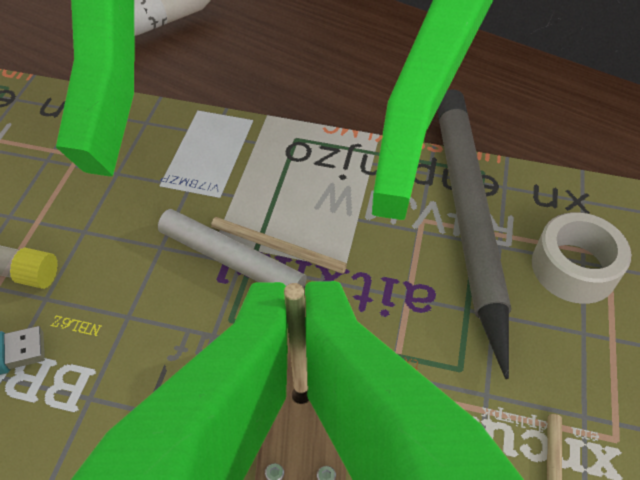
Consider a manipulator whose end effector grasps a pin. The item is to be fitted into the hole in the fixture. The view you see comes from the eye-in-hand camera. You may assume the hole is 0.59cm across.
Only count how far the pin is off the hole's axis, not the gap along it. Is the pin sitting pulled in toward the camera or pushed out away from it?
Pushed out away from the camera, 1 mm.
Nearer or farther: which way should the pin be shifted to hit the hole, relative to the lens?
Nearer
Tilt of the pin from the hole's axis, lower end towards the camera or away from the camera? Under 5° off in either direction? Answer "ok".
ok
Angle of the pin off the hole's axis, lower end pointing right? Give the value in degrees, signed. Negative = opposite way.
1
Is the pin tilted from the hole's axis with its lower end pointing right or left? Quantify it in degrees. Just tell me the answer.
1° right
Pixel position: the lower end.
(301,385)
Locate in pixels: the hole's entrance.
(301,394)
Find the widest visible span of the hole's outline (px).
20
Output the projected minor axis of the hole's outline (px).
18
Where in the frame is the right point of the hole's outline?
(311,394)
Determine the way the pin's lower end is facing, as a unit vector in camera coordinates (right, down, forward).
[0.01, 0.55, 0.83]
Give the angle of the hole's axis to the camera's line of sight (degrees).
24
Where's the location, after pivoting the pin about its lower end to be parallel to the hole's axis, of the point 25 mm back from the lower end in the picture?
(300,345)
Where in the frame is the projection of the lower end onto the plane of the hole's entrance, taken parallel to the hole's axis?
(301,391)
